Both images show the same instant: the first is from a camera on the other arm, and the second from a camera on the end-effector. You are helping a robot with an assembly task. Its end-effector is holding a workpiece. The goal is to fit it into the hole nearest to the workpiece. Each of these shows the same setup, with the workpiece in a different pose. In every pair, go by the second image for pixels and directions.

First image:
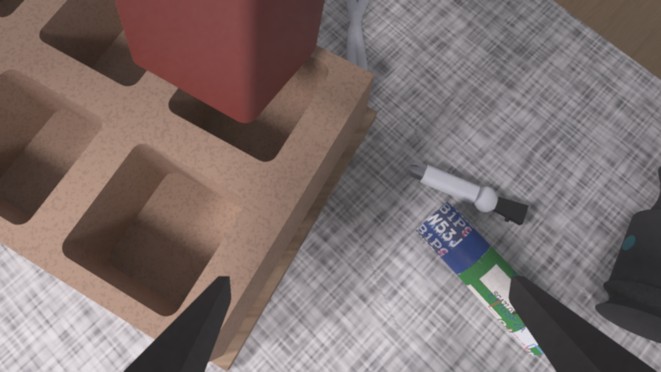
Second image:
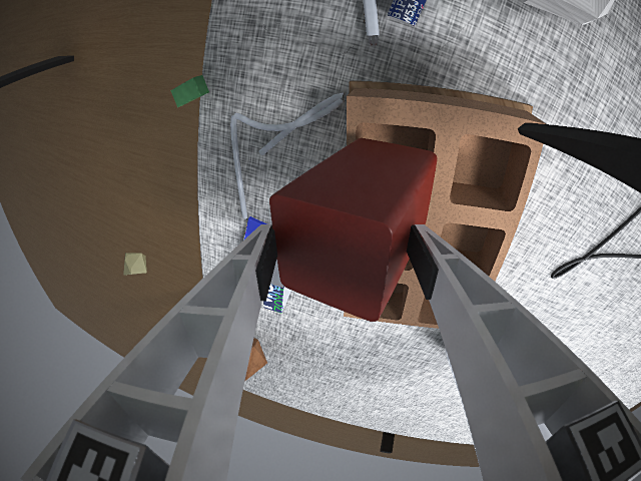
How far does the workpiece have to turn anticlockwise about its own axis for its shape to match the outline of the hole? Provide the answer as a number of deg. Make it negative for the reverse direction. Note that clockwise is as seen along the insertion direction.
0
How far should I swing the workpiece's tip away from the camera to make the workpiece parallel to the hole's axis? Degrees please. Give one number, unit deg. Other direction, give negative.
-1
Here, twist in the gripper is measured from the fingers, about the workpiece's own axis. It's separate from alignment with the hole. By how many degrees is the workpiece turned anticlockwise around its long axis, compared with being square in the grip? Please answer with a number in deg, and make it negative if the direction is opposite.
1
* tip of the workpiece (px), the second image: (391, 182)
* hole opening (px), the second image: (393, 162)
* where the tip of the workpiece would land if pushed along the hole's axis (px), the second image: (393, 168)

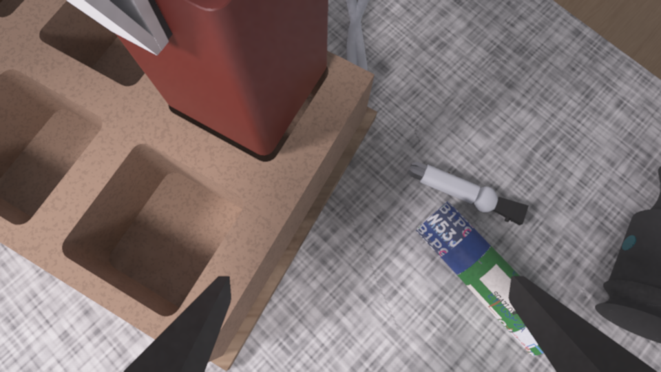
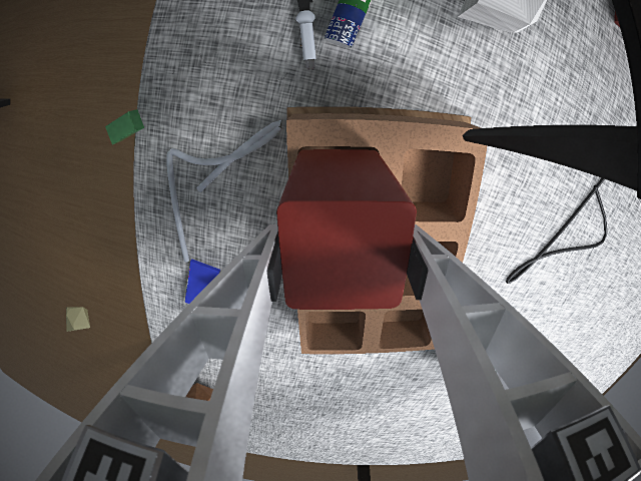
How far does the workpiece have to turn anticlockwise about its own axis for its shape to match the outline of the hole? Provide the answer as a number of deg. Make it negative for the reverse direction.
0
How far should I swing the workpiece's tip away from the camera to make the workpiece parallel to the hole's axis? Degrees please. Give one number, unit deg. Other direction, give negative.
0
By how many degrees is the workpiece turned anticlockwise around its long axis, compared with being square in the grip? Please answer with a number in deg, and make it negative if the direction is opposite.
0
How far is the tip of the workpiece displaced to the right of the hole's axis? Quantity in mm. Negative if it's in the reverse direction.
0
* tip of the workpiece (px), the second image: (338, 188)
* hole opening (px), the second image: (338, 185)
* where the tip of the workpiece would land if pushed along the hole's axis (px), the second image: (338, 185)

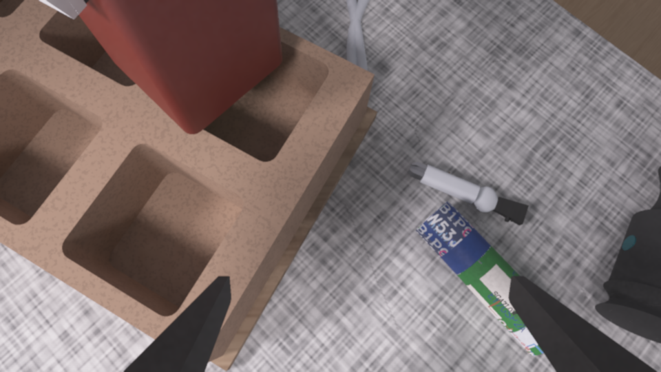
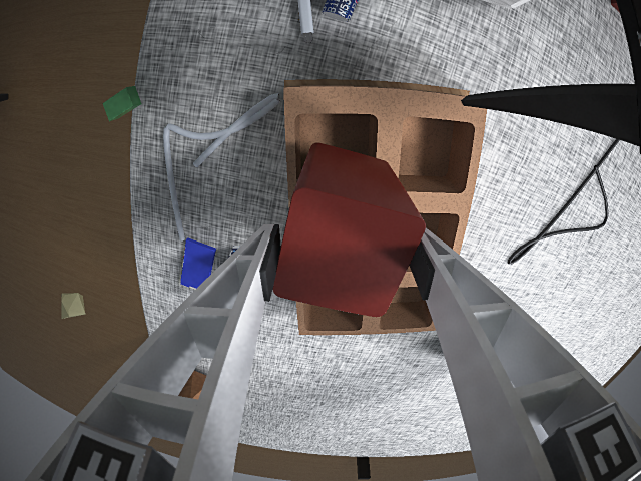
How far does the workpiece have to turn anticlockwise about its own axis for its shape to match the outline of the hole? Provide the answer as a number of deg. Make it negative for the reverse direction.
15
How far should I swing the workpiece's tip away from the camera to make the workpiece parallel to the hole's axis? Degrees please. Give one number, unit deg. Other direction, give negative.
-1
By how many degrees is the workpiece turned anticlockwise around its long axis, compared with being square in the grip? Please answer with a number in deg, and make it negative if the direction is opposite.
-15
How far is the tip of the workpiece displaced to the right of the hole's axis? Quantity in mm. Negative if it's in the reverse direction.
0
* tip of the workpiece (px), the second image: (341, 188)
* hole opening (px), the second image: (336, 153)
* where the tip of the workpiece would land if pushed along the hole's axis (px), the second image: (340, 183)

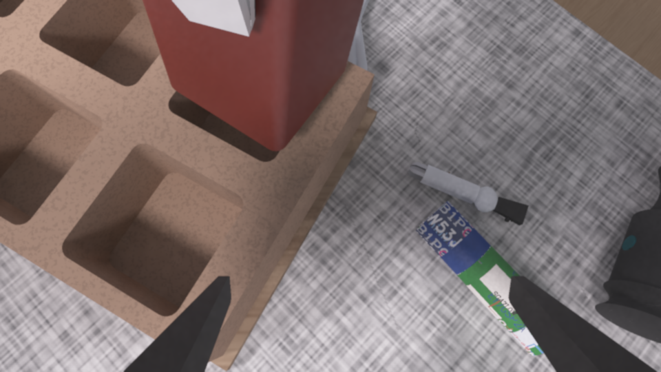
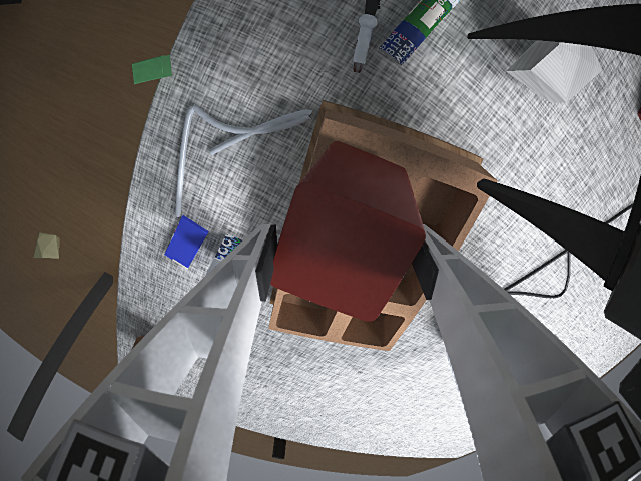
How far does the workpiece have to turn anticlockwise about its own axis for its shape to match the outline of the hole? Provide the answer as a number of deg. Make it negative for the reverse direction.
3
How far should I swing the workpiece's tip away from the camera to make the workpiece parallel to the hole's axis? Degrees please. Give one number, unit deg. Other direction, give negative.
-7
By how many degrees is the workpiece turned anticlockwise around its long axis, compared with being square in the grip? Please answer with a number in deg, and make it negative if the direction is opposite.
-19
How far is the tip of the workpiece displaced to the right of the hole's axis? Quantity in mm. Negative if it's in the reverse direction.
2
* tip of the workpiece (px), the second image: (356, 189)
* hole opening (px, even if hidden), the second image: (352, 190)
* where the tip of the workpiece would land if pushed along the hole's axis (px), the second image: (354, 180)

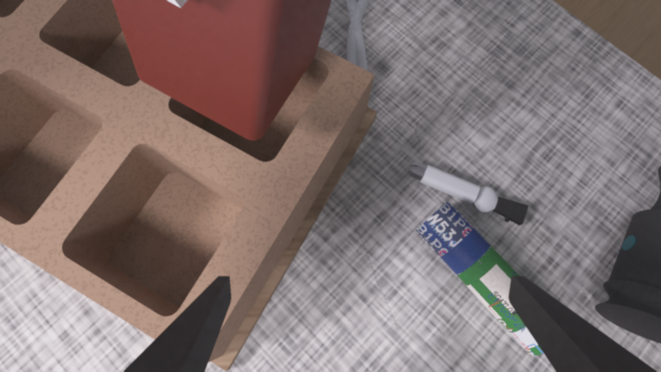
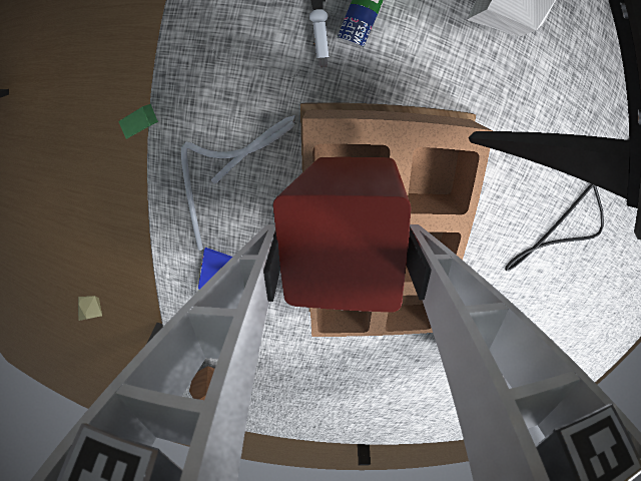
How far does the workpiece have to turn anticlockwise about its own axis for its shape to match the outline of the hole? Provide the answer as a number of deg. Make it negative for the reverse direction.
-3
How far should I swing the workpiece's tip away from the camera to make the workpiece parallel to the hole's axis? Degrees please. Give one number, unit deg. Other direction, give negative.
-10
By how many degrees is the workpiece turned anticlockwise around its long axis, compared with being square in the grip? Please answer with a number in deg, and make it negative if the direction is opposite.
2
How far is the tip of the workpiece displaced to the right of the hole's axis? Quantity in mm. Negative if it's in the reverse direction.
1
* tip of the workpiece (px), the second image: (355, 195)
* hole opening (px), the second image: (350, 180)
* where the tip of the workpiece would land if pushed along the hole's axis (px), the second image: (353, 184)
